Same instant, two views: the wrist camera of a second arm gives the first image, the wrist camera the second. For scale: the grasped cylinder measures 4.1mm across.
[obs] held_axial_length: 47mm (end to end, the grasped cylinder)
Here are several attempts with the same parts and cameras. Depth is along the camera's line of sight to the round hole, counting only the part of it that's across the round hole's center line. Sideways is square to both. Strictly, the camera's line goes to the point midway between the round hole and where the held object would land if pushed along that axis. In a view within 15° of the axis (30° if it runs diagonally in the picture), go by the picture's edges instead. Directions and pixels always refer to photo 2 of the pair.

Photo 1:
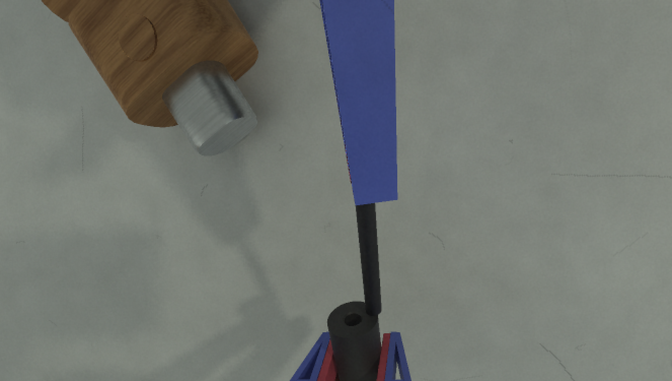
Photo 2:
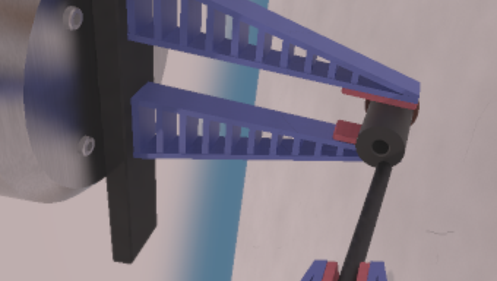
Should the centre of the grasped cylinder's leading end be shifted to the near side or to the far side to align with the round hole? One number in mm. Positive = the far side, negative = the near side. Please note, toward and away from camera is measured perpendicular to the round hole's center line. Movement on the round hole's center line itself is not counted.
-5
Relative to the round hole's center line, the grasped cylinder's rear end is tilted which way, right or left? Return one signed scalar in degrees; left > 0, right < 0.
+2
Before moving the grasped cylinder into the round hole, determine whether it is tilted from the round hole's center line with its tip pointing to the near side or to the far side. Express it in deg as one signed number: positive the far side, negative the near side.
-2
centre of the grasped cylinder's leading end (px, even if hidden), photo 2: (384, 166)
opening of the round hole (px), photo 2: (380, 148)
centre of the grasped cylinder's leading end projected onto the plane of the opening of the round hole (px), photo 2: (384, 166)

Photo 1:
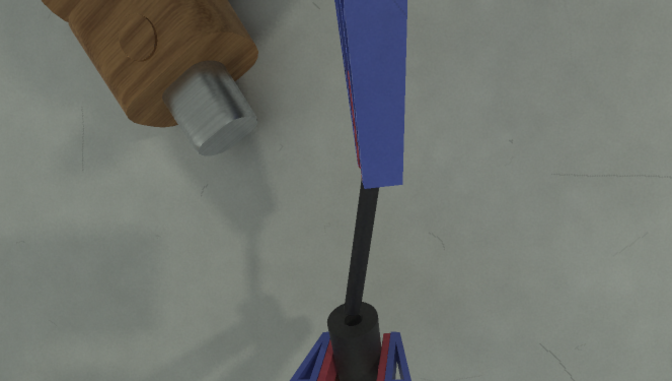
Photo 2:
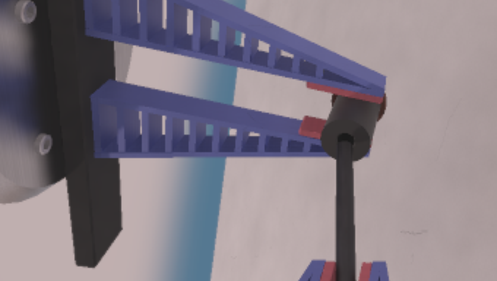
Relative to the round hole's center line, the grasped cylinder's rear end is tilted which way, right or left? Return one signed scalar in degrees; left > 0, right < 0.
-14
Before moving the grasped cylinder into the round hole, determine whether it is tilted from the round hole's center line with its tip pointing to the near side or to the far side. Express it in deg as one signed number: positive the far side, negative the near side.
-10
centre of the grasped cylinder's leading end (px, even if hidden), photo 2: (344, 145)
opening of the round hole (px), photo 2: (345, 141)
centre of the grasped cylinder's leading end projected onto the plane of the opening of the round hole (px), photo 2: (345, 141)

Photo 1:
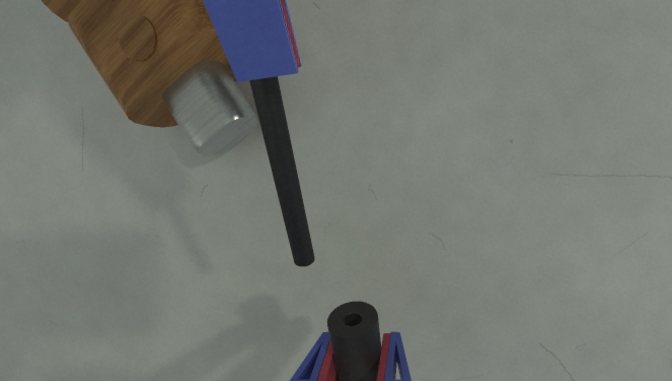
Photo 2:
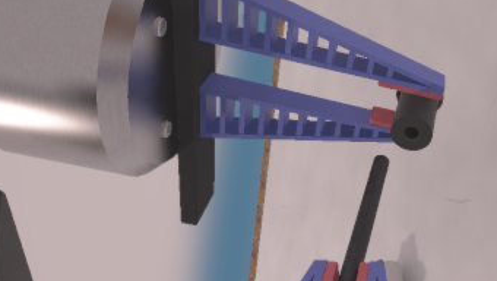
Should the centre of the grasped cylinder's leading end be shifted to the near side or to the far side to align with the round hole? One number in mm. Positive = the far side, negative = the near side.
+6
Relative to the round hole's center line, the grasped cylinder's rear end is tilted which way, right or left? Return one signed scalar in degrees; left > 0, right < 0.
0
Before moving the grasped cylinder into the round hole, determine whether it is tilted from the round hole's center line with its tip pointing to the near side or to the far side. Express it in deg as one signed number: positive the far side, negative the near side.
0
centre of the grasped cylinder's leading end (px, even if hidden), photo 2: (381, 159)
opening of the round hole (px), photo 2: (411, 133)
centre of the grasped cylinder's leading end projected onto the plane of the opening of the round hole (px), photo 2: (395, 112)
